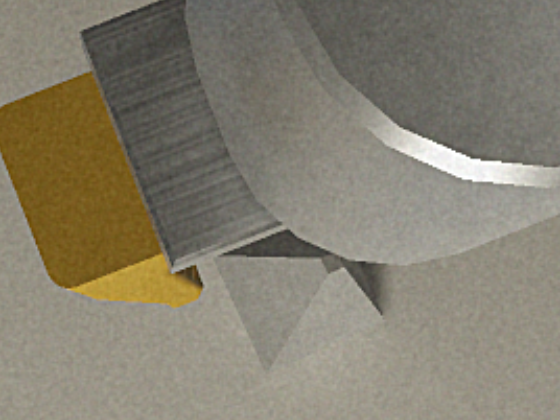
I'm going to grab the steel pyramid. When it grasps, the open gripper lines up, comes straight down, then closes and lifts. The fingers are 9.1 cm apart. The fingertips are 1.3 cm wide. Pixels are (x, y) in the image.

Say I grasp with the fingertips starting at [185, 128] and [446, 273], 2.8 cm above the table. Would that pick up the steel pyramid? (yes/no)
no
